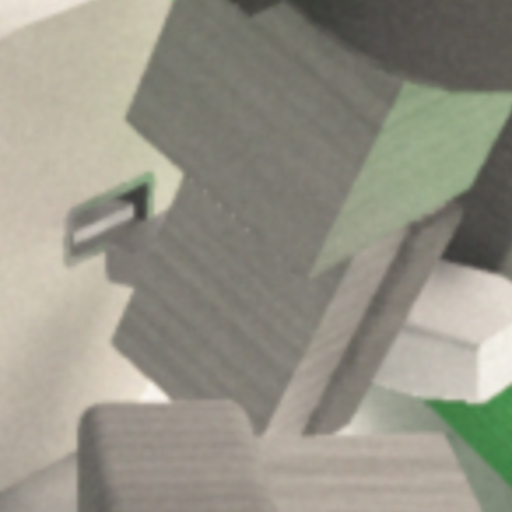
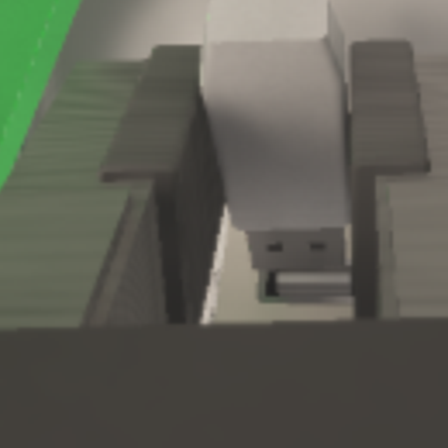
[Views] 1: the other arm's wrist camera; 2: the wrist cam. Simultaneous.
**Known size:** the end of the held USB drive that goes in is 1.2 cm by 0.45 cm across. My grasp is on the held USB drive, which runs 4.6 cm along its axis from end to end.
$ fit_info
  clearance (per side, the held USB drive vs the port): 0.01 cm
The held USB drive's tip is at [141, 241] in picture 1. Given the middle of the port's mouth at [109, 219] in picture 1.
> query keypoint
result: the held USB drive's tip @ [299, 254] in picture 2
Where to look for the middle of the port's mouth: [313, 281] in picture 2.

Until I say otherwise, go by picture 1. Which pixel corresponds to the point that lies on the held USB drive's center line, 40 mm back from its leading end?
[463, 337]

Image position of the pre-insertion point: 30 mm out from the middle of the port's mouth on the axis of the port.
[343, 314]

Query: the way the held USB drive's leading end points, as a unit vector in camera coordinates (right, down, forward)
[-0.73, -0.26, 0.63]

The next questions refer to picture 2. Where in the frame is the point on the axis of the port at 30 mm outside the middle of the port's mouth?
[297, 126]

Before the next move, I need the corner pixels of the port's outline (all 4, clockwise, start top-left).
[267, 265], [360, 265], [359, 296], [264, 296]

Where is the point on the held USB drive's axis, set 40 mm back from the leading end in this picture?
[272, 54]

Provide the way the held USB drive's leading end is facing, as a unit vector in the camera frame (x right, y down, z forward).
[0.01, 0.66, 0.75]

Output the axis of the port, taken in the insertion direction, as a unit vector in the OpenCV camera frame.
[0.02, 0.73, 0.68]

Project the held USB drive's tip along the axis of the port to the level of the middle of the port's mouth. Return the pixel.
[300, 267]

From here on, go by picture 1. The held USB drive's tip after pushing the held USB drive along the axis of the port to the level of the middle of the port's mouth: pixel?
[119, 232]

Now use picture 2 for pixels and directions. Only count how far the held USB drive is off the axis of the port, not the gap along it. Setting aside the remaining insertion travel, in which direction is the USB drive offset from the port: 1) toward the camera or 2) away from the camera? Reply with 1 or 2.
2

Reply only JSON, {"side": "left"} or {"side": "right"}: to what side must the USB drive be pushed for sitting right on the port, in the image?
{"side": "right"}

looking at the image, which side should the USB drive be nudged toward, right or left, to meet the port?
right

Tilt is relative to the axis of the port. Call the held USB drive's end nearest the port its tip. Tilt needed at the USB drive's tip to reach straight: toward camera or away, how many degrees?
Toward, 5°

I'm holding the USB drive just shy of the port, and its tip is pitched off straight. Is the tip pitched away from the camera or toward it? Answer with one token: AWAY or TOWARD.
AWAY

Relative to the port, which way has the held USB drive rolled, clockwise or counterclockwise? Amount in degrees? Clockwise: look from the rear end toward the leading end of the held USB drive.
counterclockwise, 2 degrees

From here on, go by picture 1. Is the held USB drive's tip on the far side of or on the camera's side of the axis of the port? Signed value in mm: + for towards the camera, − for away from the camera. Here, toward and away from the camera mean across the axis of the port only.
-2.6

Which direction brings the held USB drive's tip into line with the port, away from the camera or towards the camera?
towards

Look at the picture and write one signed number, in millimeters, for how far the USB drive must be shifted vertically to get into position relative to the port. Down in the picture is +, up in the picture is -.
-0.9 mm
